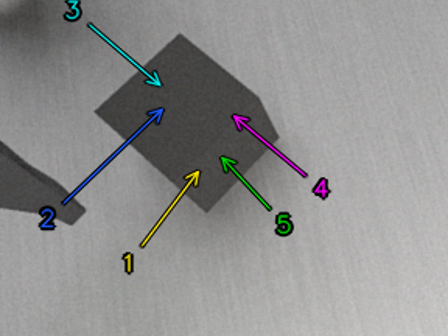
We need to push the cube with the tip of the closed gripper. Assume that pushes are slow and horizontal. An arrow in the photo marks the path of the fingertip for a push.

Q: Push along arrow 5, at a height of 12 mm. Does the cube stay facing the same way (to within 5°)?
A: Yes
